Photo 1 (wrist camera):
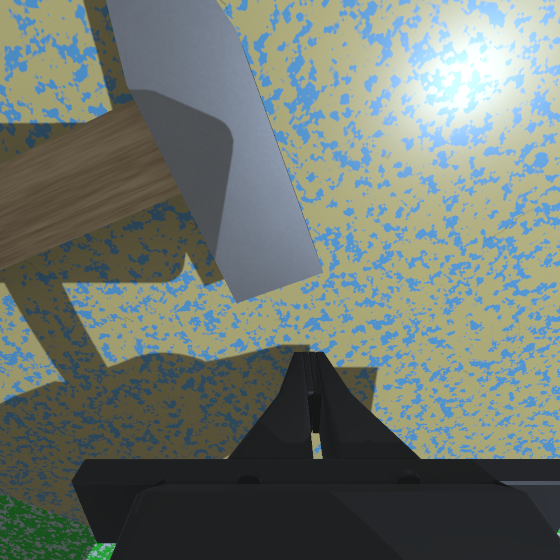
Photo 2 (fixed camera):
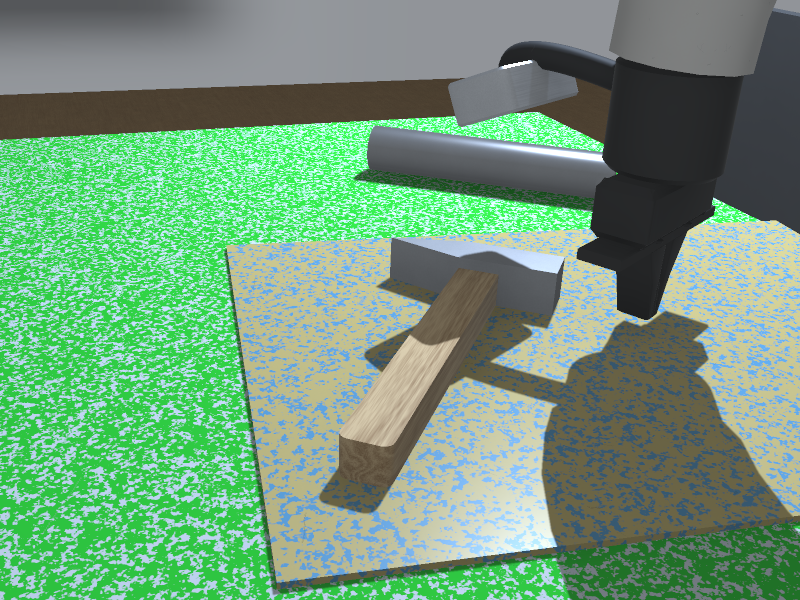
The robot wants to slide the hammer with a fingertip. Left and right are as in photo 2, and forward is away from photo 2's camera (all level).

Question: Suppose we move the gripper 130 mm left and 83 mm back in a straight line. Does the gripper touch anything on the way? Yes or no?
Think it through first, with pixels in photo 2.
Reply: Path of the gripper's tip: (636, 312) to (392, 383)
Height above the table: 7 mm to 7 mm
After 102 mm, a finger hits the hammer at (461, 333).
Answer: Yes
